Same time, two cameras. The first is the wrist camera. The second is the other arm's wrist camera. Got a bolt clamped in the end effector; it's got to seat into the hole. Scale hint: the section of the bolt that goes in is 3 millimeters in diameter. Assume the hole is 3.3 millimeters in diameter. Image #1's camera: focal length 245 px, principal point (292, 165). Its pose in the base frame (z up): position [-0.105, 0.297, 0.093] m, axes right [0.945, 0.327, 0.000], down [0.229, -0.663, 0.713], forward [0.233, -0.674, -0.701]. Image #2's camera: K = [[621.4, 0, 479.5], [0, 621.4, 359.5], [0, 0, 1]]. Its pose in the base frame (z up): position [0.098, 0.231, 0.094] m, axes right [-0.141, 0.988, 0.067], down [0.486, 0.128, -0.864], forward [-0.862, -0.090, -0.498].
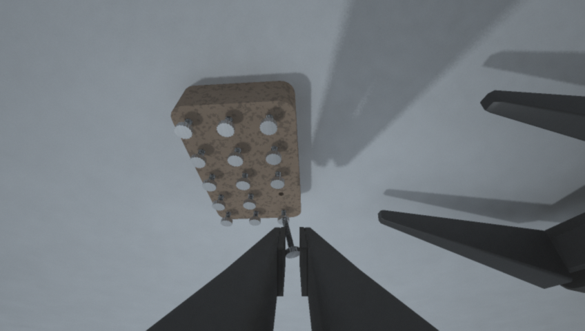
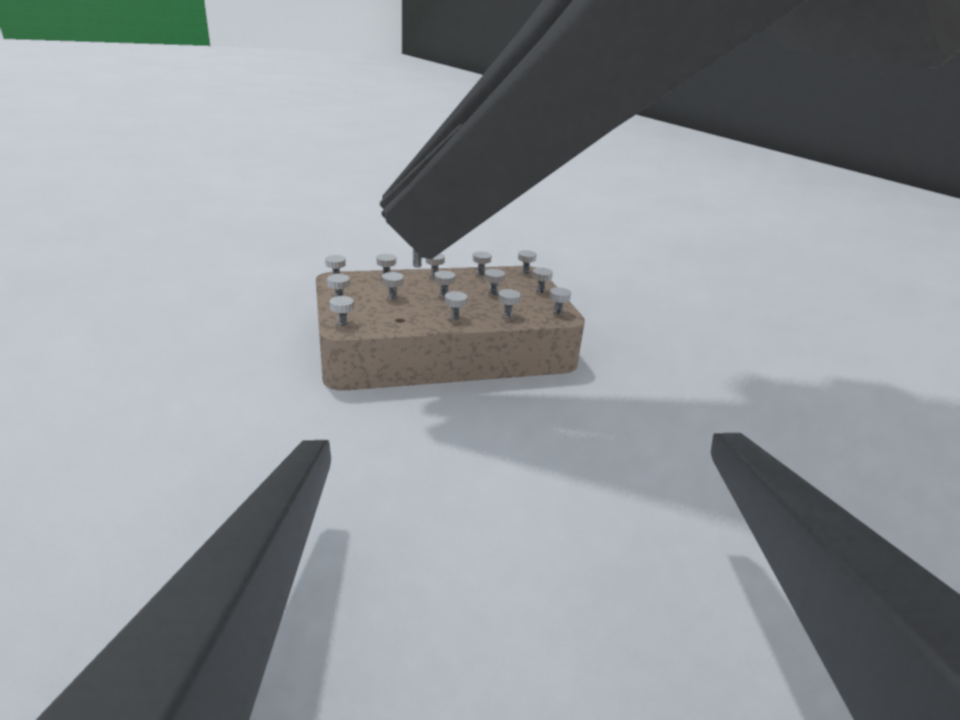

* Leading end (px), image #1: (284, 218)
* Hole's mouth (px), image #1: (281, 194)
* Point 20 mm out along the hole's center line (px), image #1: (279, 224)
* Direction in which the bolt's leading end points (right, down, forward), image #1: [-0.23, -0.70, 0.68]
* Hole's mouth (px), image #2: (400, 320)
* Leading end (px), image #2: (417, 265)
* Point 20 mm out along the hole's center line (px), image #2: (400, 261)
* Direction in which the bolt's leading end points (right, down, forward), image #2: [-0.10, 0.72, 0.68]
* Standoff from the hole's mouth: 19.5 mm
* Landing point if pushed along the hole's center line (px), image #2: (416, 323)
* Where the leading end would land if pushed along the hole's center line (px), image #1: (285, 188)
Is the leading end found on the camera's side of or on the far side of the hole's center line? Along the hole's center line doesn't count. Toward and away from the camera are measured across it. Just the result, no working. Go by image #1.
Camera's side
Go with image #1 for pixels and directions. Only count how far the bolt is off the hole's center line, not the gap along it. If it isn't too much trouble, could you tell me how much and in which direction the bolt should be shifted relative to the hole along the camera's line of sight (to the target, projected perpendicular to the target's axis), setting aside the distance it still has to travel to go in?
4.9 mm away from the camera
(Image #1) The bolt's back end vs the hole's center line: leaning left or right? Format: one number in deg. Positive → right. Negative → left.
13
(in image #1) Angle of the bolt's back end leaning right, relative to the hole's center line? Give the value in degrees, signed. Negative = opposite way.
13
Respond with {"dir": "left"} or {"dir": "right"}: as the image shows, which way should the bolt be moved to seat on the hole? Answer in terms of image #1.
{"dir": "left"}
